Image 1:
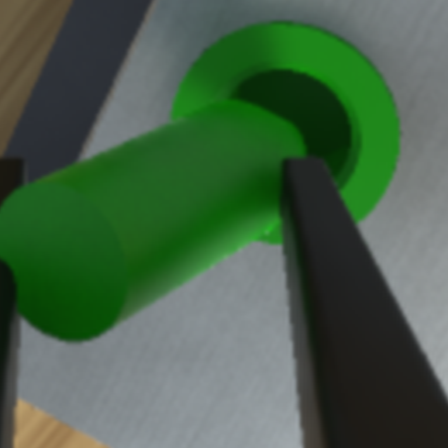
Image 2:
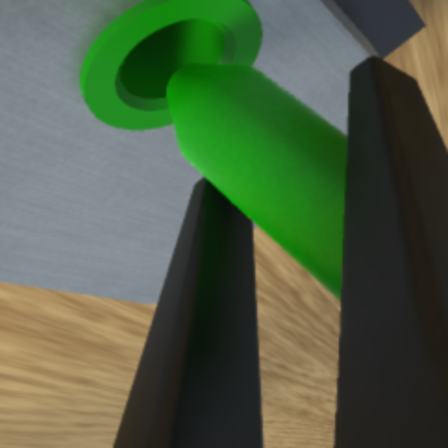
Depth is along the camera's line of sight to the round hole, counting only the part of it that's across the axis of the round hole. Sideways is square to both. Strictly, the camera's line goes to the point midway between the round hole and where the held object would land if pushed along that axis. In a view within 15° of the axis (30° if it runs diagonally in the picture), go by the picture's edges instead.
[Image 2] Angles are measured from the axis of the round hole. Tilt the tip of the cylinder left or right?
Right
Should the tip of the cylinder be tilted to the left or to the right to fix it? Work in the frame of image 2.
The tip should be tilted to the right.
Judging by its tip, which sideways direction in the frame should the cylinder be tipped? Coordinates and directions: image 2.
Right
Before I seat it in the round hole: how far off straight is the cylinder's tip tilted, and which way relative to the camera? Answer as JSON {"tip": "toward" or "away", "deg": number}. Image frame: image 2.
{"tip": "away", "deg": 12.1}
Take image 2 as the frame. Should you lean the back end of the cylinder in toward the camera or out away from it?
away
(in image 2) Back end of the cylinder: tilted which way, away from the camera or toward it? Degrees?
Toward the camera, 12.1°
